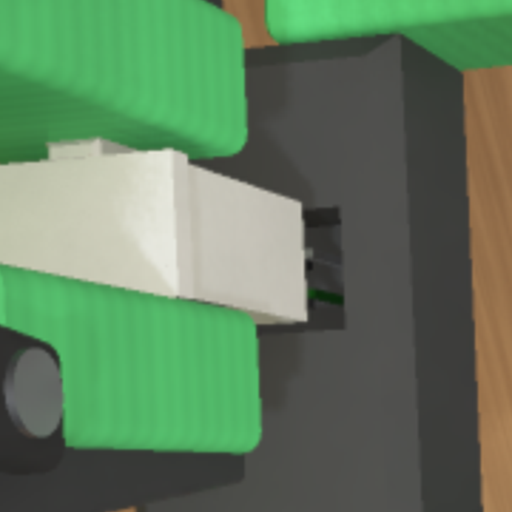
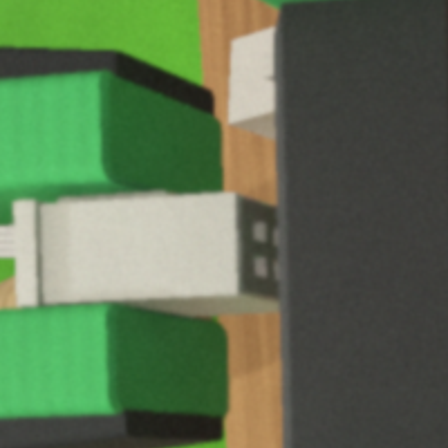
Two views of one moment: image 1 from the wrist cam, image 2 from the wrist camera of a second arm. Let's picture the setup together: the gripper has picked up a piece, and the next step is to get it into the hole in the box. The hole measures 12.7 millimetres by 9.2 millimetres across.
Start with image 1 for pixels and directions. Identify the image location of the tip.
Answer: (228,268)
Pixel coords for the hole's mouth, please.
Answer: (264,273)
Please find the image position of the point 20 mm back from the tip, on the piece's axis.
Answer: (80,232)
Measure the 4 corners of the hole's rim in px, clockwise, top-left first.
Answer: (183,219), (340,206), (345,329), (189,339)
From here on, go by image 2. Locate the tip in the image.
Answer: (279,253)
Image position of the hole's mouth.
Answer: (335,248)
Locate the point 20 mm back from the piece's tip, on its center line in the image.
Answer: (77,265)
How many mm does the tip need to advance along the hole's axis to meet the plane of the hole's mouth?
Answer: 5 mm
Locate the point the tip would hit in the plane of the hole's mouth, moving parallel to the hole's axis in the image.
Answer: (336,251)
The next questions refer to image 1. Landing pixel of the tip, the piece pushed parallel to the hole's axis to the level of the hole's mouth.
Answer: (261,276)
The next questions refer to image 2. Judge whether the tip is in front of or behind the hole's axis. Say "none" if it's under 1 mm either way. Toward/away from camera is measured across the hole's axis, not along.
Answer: none
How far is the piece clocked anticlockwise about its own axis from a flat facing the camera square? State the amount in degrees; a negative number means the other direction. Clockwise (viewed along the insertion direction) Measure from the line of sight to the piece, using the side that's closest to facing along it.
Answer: +10.5
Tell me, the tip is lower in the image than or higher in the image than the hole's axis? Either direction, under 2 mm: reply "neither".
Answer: neither
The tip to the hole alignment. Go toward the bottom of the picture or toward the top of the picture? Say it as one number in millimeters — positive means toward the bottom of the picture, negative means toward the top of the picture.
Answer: 0
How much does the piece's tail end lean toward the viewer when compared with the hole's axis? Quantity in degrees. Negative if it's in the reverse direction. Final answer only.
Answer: -0.1
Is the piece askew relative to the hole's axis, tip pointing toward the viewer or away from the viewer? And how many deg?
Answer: toward, 0.1°
